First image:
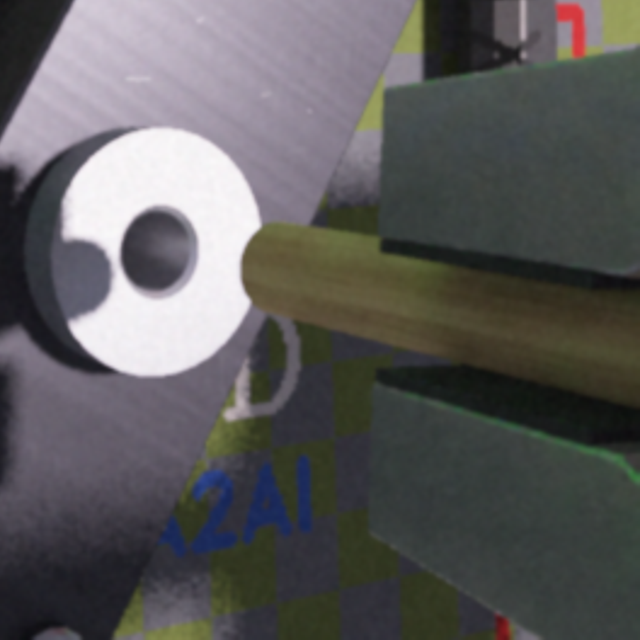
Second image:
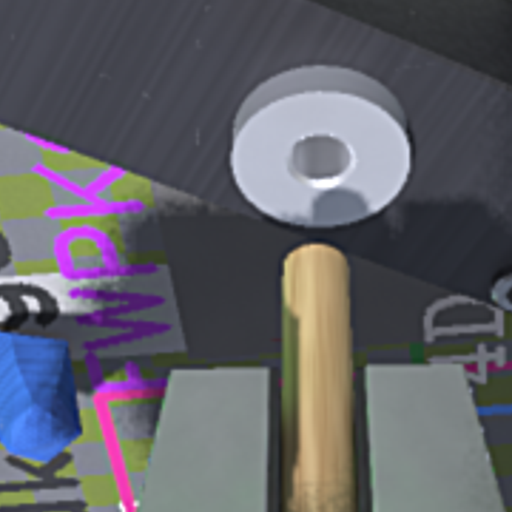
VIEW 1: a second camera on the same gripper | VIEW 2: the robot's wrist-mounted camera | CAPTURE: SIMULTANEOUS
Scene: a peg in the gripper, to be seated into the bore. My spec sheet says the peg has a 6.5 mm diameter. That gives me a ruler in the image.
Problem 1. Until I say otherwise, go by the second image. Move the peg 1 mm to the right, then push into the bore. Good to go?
Yes. It's already straight, so go ahead.

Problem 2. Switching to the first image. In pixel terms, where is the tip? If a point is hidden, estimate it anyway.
(269, 265)

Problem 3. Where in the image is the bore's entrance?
(159, 252)

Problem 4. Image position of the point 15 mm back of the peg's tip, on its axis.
(426, 298)

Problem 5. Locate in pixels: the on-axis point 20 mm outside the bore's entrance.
(326, 288)

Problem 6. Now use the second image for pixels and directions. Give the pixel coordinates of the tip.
(315, 262)

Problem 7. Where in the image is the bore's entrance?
(321, 161)

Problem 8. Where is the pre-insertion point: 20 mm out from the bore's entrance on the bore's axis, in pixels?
(324, 301)

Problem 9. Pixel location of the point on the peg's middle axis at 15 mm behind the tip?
(317, 386)

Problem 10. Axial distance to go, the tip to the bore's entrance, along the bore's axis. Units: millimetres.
14 mm

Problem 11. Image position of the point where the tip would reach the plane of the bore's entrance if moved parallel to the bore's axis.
(313, 164)

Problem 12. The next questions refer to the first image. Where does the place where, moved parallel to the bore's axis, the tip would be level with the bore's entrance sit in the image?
(155, 241)

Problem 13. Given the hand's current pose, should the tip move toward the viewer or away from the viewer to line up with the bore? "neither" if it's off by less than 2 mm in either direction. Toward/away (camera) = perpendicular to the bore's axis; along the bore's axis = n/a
neither

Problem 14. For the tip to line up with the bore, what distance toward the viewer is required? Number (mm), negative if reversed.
-1
